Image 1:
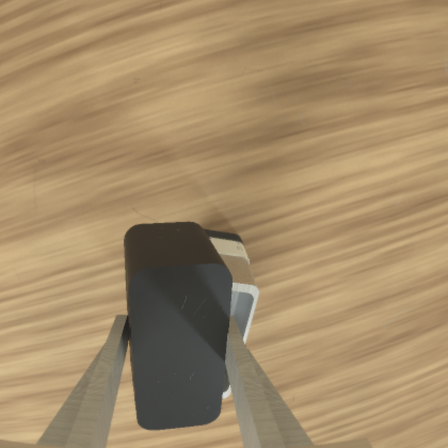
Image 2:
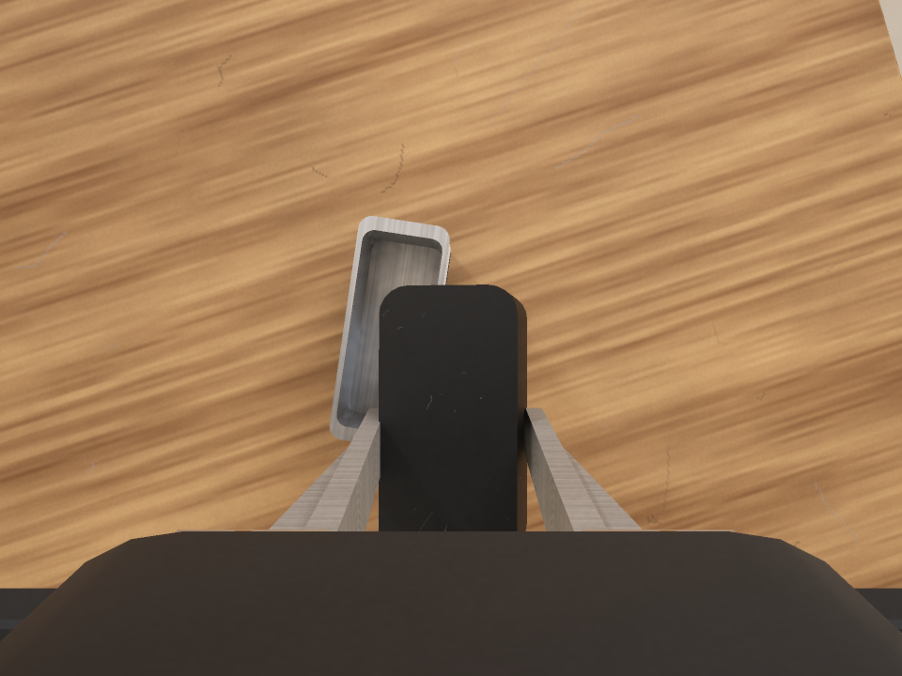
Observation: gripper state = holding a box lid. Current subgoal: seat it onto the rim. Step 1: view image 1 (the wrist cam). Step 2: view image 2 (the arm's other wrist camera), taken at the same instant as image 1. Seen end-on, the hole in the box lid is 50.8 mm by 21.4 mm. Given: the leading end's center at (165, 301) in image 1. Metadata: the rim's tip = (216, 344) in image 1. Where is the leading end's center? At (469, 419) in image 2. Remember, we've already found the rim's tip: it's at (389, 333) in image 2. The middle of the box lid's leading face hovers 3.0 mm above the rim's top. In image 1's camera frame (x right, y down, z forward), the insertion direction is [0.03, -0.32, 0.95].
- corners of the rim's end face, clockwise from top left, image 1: (200, 277), (261, 286), (228, 399), (176, 393)
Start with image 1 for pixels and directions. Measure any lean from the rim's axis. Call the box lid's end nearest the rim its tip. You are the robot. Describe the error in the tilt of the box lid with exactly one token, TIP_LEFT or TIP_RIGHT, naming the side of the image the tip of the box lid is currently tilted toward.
TIP_LEFT
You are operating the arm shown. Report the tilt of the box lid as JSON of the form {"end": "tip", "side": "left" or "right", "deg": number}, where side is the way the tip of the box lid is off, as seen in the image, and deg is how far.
{"end": "tip", "side": "left", "deg": 10}
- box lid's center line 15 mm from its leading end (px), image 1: (172, 327)
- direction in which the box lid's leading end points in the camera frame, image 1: [-0.15, -0.34, 0.93]
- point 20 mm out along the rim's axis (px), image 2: (381, 336)
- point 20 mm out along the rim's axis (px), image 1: (220, 381)
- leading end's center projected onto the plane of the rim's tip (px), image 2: (469, 417)
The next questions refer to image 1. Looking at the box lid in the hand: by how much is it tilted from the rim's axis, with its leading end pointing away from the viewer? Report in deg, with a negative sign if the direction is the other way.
-2
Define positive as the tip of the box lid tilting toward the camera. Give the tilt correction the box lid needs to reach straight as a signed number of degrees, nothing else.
-2
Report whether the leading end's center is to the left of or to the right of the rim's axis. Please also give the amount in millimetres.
16.5 mm left
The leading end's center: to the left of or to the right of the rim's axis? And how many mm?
16.5 mm left
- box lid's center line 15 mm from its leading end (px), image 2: (459, 428)
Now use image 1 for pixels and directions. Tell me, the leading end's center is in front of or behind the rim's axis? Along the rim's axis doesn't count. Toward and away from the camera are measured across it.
in front
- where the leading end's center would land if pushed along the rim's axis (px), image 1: (165, 297)
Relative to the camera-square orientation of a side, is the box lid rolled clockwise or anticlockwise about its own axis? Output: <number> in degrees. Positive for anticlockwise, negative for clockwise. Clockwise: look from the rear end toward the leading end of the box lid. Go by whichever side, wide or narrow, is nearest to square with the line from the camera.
-13
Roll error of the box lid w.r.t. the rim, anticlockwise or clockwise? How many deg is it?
9° anticlockwise
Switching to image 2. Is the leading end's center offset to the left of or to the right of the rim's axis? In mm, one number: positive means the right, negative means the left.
17.5
